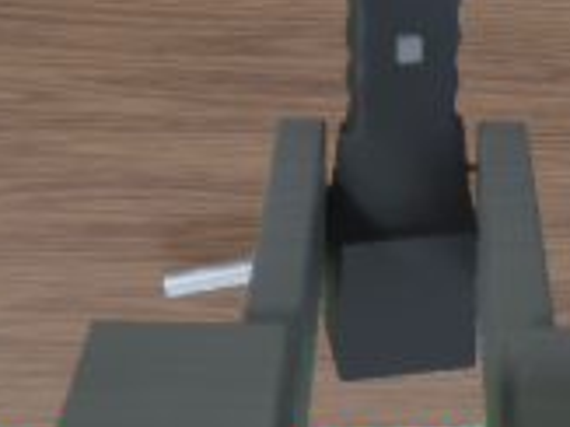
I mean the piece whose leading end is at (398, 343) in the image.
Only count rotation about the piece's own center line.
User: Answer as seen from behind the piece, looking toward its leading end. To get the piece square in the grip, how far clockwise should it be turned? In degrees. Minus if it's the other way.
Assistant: 12
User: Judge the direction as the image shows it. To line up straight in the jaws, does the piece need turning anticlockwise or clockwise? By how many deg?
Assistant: Clockwise, 12°
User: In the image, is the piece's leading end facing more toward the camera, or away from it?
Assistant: Away
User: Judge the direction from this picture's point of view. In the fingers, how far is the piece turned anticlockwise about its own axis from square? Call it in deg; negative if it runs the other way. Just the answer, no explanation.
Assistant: 12
